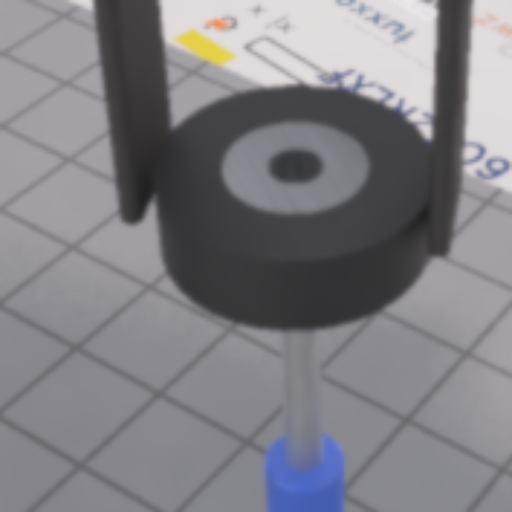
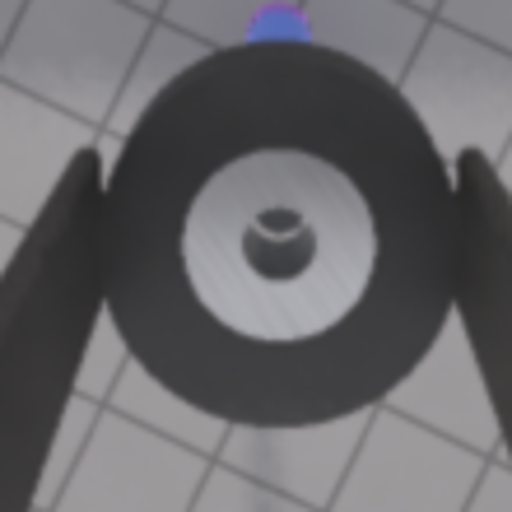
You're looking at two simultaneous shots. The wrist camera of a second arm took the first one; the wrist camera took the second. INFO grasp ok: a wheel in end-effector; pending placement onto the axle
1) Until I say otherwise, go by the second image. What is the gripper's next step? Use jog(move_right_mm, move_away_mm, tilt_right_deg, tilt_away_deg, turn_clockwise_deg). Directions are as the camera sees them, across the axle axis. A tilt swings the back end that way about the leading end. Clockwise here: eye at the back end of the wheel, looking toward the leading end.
jog(0.0, 0.5, 0, 0, 0)
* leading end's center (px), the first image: [297, 239]
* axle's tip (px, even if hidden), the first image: [297, 242]
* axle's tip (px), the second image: [279, 209]
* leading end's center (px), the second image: [279, 205]
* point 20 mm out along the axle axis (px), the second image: [279, 263]
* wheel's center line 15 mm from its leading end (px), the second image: [279, 244]
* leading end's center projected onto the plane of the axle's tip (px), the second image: [279, 205]
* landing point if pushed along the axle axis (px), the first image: [297, 240]
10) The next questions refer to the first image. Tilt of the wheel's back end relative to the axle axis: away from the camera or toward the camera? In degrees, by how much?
0°
